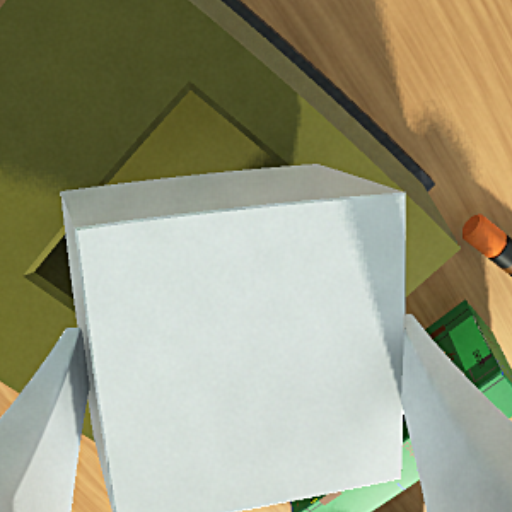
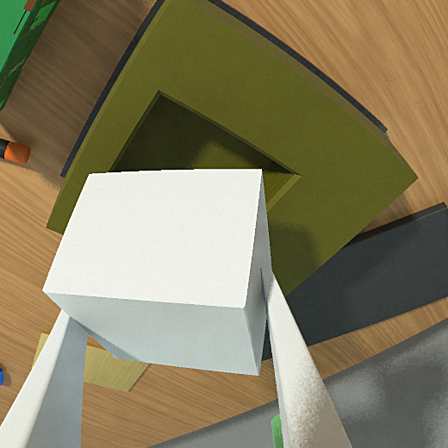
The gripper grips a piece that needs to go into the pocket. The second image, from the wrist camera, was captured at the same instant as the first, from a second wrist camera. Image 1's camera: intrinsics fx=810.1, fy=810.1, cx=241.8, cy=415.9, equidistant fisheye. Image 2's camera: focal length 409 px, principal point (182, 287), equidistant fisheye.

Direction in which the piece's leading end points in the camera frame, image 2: [0.19, -0.88, 0.44]
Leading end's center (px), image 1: (202, 300)
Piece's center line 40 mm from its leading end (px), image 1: (252, 361)
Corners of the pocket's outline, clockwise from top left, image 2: (160, 96), (295, 176), (208, 268), (88, 215)
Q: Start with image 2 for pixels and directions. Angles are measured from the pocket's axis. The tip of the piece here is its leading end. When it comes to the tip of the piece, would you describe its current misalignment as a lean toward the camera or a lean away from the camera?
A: Toward
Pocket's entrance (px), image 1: (203, 262)
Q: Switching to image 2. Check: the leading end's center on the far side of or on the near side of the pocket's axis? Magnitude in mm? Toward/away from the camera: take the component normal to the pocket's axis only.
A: Near side, 0.2 mm
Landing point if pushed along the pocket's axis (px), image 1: (203, 262)
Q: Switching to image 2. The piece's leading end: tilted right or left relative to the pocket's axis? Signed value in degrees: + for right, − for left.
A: 11.7
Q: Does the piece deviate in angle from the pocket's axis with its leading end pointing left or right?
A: Right
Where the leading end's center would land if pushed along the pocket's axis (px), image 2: (188, 194)
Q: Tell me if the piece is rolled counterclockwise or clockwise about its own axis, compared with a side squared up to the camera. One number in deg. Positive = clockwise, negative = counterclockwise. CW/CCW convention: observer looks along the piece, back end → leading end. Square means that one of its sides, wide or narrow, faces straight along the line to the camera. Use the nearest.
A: -20.1
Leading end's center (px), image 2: (189, 224)
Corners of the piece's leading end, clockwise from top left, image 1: (60, 191), (316, 163), (323, 395), (93, 434)
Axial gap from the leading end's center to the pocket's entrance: 18.2 mm
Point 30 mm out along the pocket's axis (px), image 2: (189, 247)
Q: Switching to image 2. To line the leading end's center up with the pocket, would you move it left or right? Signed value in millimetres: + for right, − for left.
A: -0.1
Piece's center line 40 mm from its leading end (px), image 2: (165, 329)
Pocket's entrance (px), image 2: (188, 194)
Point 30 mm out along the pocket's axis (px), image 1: (201, 327)
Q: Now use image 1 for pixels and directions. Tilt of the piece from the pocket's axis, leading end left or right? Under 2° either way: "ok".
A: Left
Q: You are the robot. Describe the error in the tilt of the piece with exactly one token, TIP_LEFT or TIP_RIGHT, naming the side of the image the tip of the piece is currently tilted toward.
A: TIP_LEFT
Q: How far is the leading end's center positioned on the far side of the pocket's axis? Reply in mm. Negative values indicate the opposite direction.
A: 0.2
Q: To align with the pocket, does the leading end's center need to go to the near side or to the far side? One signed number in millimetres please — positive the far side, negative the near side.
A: -0.2
